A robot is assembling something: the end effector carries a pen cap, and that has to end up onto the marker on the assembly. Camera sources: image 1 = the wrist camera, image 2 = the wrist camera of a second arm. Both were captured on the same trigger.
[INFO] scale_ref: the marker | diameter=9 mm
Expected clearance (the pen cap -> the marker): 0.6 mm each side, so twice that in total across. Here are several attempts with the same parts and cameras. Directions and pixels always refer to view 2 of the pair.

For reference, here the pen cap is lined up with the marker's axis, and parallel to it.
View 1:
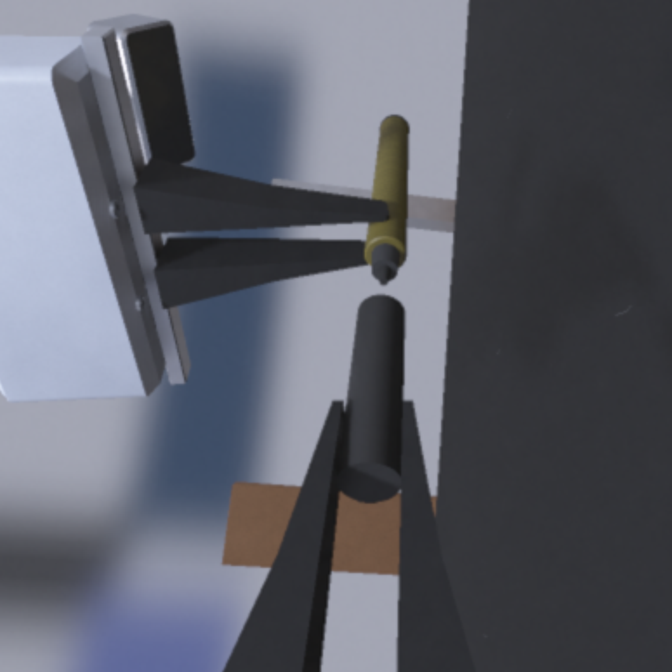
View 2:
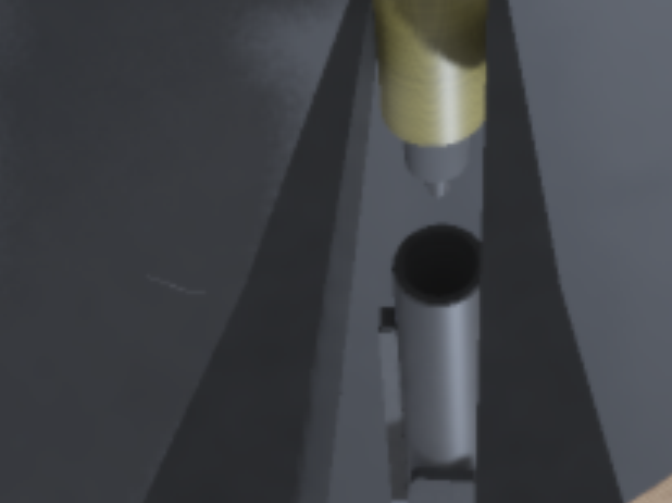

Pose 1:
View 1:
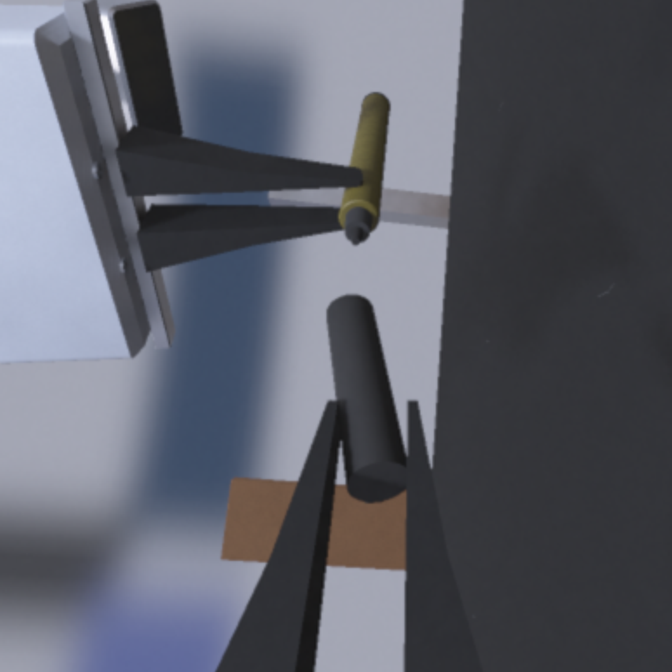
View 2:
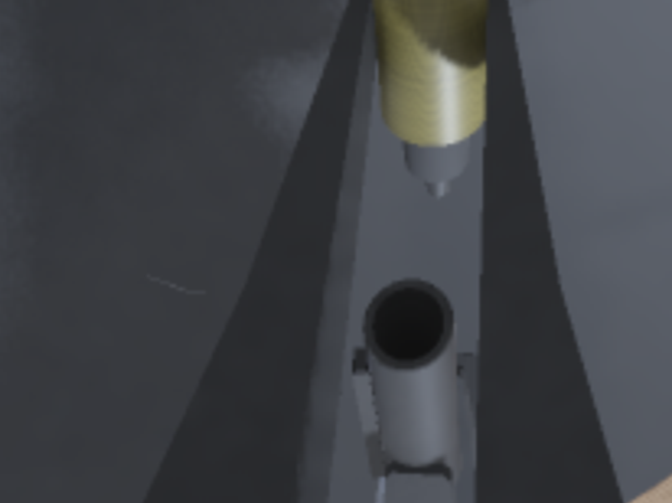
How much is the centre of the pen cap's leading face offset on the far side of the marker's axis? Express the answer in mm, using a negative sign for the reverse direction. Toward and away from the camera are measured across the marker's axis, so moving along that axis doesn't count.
1.3
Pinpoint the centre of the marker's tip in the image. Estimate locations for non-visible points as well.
(437, 188)

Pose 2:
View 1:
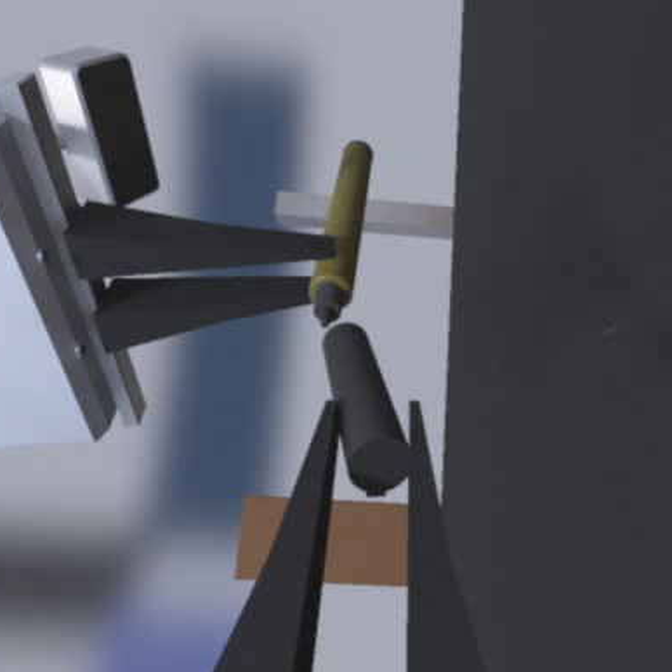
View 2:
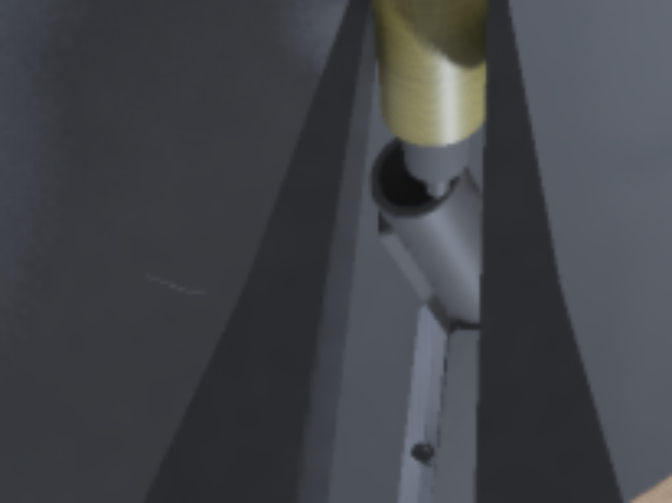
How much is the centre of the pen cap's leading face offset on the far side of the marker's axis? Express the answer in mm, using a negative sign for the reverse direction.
6.4
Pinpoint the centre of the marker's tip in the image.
(437, 188)
